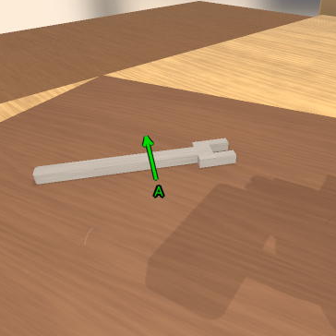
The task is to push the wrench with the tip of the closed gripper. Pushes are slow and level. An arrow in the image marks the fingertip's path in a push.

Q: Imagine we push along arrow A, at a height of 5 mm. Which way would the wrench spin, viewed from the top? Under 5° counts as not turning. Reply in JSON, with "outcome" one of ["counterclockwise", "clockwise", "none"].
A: {"outcome": "counterclockwise"}
